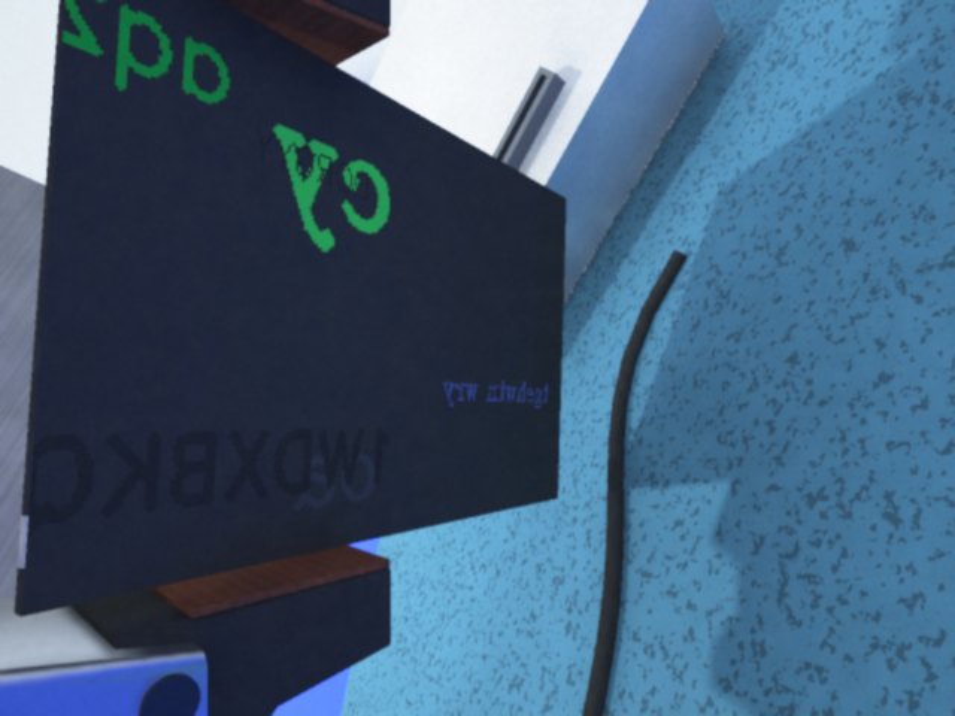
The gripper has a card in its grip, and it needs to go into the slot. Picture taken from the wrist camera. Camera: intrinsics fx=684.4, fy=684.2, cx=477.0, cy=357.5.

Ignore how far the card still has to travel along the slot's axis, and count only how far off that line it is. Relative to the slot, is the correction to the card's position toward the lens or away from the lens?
Away from the lens
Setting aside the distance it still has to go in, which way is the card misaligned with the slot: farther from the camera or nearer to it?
Nearer
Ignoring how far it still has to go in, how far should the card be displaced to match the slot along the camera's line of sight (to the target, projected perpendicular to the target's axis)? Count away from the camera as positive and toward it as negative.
+34 mm
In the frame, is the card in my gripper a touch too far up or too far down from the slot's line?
down
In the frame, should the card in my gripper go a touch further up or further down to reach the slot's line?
up
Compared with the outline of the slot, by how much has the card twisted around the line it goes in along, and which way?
Anticlockwise, 32.9°.
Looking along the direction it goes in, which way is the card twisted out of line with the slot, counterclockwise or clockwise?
It's twisted 32.9° counterclockwise out of line.
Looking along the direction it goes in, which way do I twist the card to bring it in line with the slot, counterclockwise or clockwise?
Twist it 32.9° clockwise.
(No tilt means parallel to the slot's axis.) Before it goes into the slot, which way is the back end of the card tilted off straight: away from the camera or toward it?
The back end is tilted 2.3° away from the camera.
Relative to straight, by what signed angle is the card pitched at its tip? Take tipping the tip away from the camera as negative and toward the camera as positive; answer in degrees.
+2.3°
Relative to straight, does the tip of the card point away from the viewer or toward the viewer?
toward
